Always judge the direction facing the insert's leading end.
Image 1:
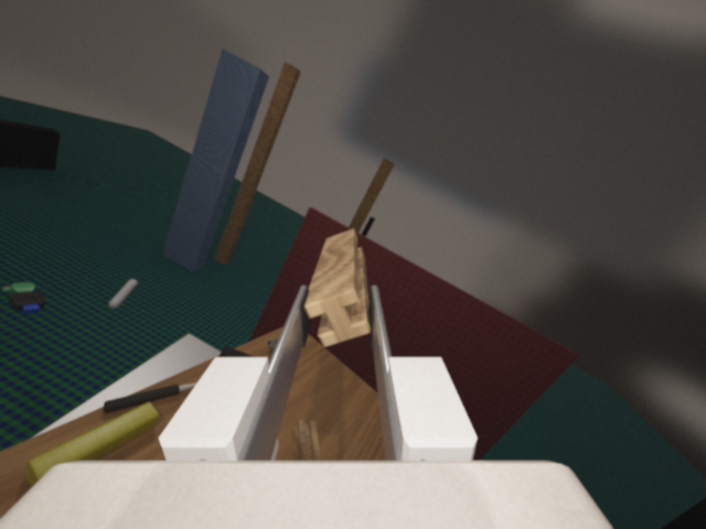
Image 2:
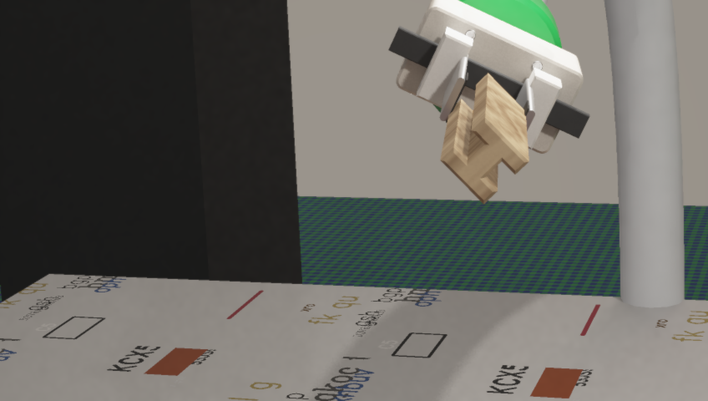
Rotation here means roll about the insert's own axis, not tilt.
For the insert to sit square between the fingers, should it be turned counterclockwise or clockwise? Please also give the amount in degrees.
counterclockwise, 20.6°

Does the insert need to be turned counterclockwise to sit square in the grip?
yes
